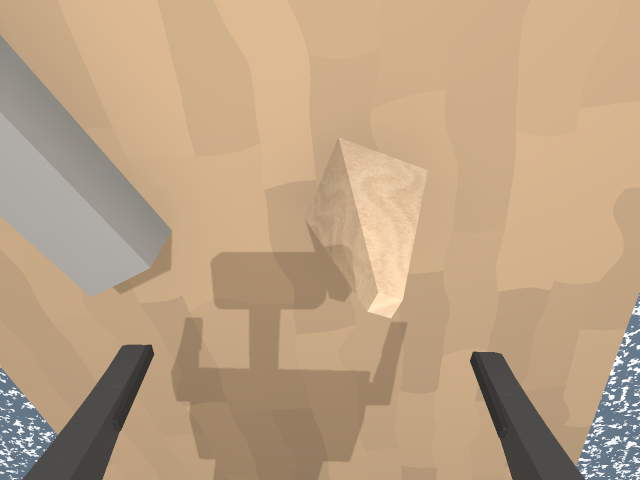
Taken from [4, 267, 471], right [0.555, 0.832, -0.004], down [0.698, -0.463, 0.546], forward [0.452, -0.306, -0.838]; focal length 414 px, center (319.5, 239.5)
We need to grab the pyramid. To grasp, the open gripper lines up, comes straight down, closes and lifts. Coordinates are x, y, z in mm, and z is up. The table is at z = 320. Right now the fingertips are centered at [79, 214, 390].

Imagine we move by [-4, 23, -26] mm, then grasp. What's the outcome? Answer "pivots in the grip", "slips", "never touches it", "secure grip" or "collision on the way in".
secure grip

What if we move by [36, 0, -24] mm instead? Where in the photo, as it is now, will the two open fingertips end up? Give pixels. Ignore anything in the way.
[245, 355] and [488, 360]

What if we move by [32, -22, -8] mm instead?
[182, 407] and [439, 412]

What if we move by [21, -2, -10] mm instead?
[205, 364] and [480, 369]

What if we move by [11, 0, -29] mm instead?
[204, 304] and [458, 310]

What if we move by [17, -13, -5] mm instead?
[170, 381] and [449, 387]

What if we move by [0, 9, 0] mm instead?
[176, 336] and [501, 343]

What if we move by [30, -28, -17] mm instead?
[176, 390] and [419, 395]

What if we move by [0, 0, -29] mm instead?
[181, 285] and [445, 291]
